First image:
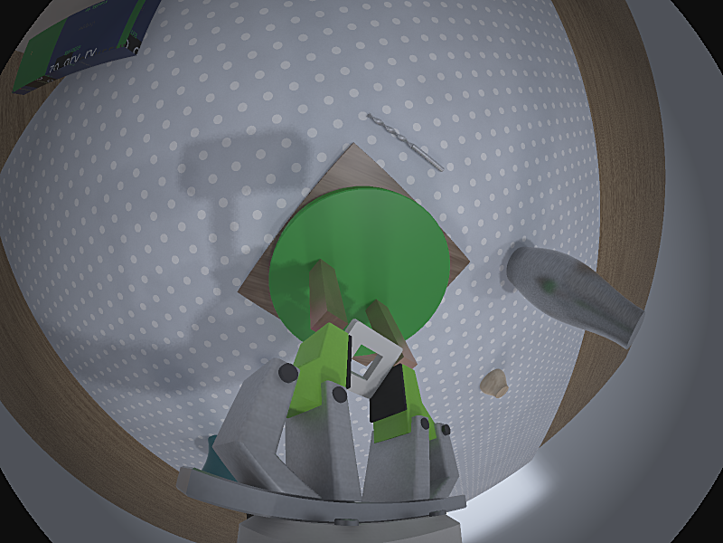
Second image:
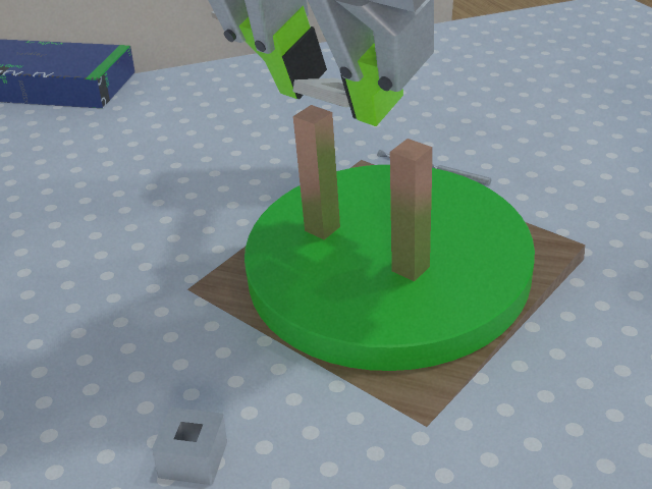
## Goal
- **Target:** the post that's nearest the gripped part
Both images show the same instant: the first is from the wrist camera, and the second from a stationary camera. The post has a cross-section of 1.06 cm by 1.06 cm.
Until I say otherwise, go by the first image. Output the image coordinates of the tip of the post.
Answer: (329, 326)
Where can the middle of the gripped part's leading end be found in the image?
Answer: (359, 359)
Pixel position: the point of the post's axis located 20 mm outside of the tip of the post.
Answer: (334, 361)
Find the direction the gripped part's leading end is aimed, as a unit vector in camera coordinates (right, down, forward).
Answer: [-0.40, -0.09, 0.91]
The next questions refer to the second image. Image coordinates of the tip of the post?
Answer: (312, 114)
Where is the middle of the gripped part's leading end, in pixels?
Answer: (339, 97)
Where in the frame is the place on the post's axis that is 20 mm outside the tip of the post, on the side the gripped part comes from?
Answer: (308, 65)
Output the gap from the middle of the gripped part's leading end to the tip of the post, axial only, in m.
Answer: 0.0109
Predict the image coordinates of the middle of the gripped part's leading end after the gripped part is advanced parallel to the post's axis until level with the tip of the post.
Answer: (340, 124)
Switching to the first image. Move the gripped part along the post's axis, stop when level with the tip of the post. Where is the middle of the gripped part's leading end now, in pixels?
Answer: (355, 341)
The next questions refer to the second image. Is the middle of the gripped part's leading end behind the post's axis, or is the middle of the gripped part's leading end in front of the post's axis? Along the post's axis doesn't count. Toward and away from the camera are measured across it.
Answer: In front
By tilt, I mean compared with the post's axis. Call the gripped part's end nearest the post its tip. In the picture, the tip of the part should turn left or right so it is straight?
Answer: right
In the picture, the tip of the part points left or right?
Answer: left
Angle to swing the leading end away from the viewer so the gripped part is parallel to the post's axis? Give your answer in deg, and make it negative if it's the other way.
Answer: 18
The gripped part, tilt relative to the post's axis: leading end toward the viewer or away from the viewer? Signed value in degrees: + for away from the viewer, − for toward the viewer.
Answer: -18
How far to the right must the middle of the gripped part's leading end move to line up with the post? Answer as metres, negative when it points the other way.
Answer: -0.0101
